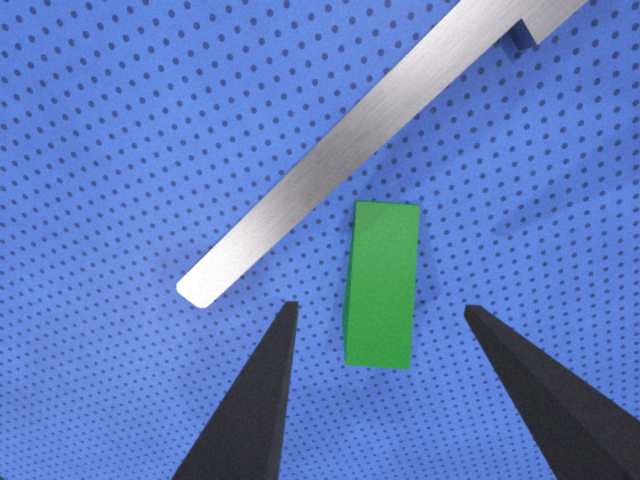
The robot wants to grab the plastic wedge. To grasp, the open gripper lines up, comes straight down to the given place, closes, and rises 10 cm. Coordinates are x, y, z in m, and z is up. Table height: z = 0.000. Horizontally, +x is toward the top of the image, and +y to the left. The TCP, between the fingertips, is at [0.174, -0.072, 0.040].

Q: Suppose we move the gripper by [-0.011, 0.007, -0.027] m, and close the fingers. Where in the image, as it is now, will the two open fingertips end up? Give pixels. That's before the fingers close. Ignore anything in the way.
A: [291, 294] and [428, 297]

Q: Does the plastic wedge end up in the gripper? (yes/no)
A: yes

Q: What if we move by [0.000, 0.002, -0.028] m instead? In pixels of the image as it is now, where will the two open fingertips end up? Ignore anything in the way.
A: [299, 276] and [439, 279]

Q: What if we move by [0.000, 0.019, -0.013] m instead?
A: [264, 291] and [416, 294]
